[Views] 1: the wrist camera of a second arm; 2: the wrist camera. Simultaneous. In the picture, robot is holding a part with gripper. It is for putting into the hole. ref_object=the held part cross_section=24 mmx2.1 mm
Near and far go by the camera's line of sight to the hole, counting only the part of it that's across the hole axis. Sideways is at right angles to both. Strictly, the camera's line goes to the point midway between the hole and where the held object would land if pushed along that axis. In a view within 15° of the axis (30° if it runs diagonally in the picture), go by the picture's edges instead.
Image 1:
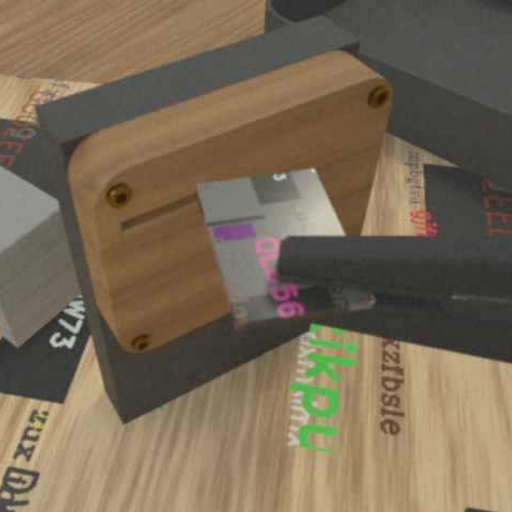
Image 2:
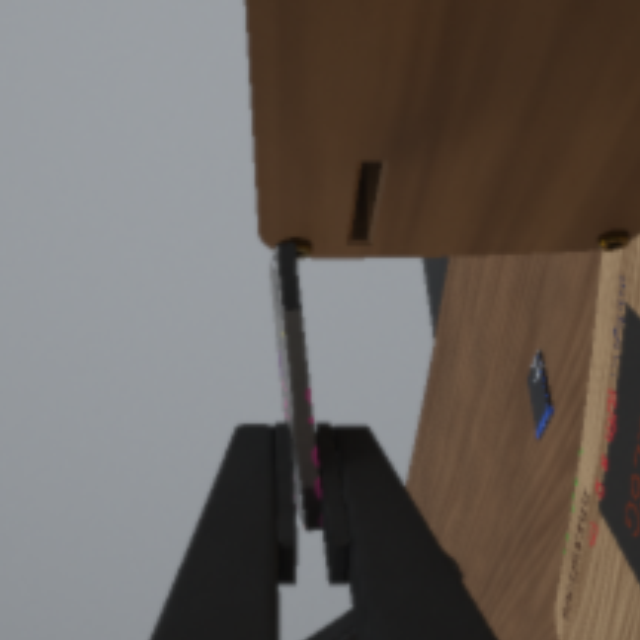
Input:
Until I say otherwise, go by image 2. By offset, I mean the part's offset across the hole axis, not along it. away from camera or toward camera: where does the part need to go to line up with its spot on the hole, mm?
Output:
away from camera, 12 mm

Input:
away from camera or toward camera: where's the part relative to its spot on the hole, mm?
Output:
toward camera, 12 mm

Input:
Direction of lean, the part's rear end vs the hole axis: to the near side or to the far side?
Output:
Far side

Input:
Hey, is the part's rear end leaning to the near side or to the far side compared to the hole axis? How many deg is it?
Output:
Far side, 17.1 degrees

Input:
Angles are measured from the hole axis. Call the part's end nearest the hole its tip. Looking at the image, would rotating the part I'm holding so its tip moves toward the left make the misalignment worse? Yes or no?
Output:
Yes

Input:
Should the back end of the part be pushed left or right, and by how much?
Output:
Left, 5.3°
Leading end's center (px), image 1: (254, 179)
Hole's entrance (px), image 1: (176, 207)
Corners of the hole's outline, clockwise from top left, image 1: (123, 223), (225, 183), (225, 192), (124, 233)
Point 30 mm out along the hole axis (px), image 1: (252, 301)
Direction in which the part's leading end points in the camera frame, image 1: [-0.22, -0.78, 0.58]
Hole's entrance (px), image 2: (365, 207)
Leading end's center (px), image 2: (280, 255)
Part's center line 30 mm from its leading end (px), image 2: (305, 498)
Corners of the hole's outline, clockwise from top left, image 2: (362, 164), (383, 164), (368, 243), (350, 243)
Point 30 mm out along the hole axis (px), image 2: (373, 417)
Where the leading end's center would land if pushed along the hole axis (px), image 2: (281, 167)
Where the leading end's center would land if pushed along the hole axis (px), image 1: (222, 146)

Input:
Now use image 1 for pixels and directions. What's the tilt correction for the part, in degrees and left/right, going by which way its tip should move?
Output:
17.7° left
